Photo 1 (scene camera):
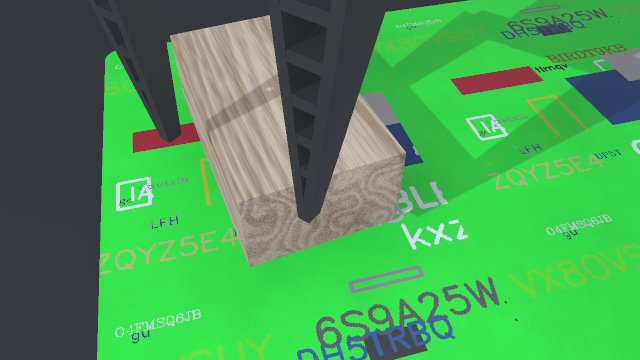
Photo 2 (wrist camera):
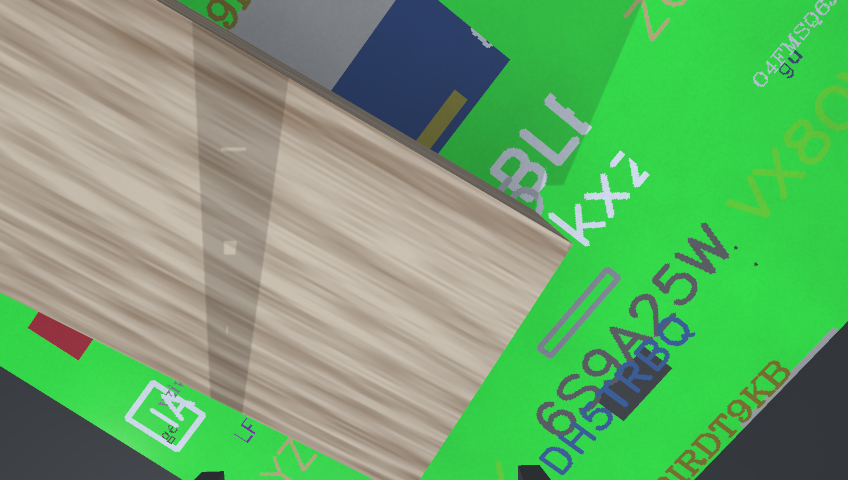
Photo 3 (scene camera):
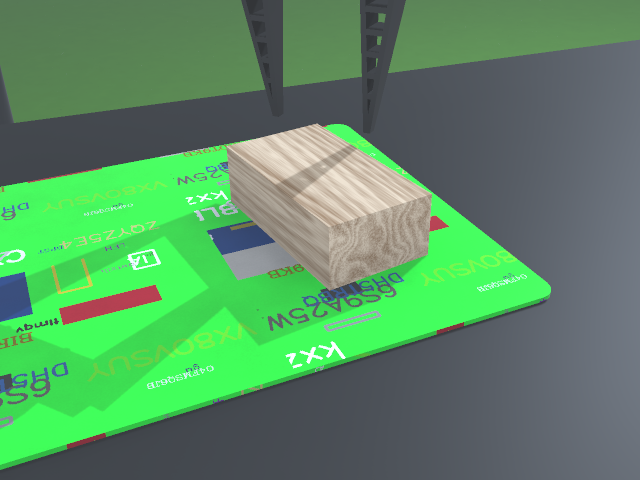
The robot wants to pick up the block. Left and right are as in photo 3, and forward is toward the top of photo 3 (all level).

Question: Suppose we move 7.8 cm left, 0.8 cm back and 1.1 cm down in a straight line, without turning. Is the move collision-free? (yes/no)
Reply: no
